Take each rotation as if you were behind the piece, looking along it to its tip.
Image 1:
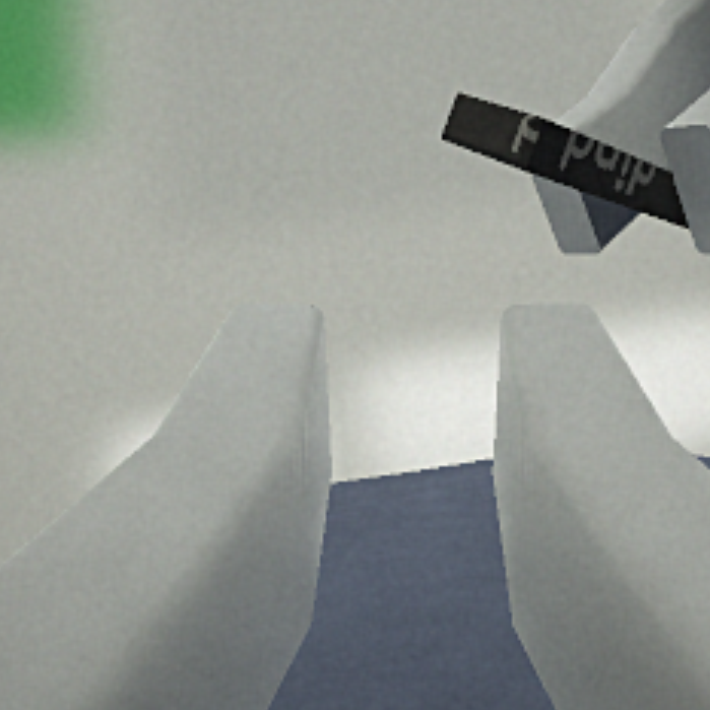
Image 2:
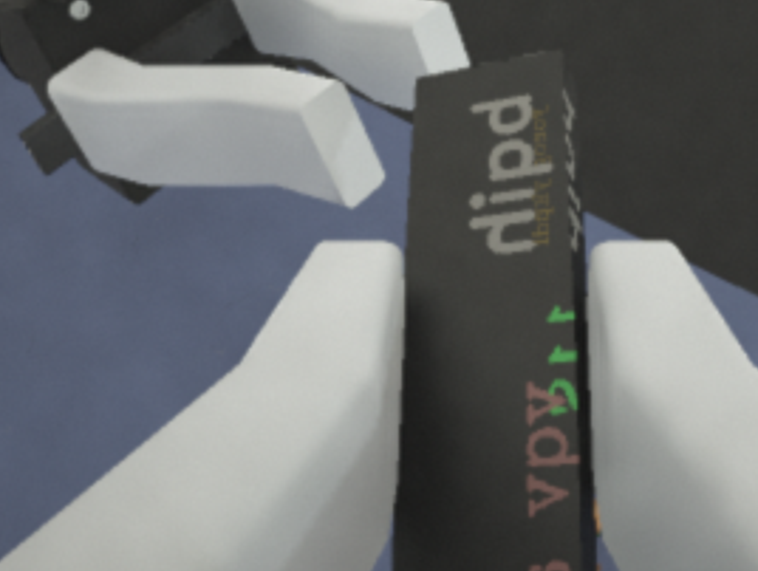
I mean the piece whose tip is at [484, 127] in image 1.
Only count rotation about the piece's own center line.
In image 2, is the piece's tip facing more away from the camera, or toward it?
Away

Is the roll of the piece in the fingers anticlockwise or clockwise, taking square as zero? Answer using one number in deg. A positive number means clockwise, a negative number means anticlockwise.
-18.4
